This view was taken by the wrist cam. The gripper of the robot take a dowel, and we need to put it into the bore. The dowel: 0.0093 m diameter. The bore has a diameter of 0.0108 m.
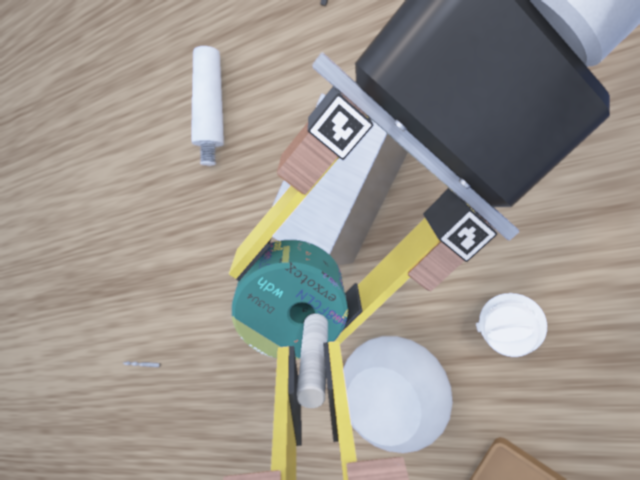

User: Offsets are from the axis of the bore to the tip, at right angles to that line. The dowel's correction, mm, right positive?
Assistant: -5.7 mm

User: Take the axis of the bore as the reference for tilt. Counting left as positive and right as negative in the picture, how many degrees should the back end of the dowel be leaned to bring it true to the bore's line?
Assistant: -4°

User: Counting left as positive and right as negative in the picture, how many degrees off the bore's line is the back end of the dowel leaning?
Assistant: 4°

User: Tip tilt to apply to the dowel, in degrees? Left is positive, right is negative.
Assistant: +4°
